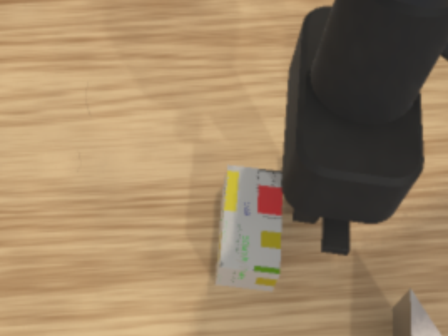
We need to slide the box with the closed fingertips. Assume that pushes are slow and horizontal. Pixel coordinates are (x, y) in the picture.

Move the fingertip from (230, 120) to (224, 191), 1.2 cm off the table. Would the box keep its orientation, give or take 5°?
No.
